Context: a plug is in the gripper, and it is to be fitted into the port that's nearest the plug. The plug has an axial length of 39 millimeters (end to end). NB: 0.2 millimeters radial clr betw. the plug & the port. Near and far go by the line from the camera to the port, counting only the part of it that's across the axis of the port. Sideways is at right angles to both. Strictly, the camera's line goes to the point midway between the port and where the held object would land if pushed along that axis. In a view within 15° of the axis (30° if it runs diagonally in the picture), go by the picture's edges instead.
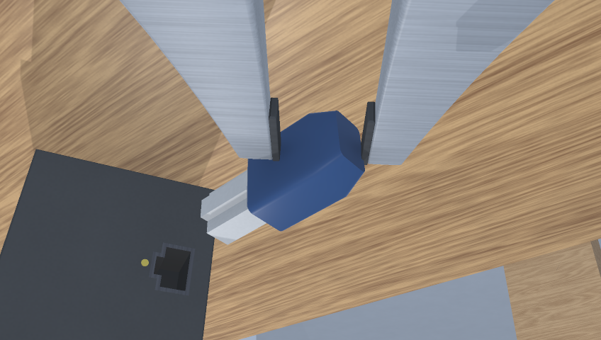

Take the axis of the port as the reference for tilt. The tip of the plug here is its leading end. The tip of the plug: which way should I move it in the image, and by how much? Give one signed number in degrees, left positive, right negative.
-23°
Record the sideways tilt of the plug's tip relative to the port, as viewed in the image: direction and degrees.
Left, 23°
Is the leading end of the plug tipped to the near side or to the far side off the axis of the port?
Near side
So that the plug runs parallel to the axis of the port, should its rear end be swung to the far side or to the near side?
Near side
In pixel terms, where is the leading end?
[217, 219]
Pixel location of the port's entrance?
[175, 268]
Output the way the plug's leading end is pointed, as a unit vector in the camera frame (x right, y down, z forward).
[-0.76, 0.45, 0.47]
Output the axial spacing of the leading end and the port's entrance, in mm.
31.4 mm
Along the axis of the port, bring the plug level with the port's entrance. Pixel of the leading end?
[187, 270]
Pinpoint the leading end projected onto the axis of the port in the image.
[204, 216]
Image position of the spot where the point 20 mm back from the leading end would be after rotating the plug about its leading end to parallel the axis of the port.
[243, 176]
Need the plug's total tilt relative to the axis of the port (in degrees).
28°
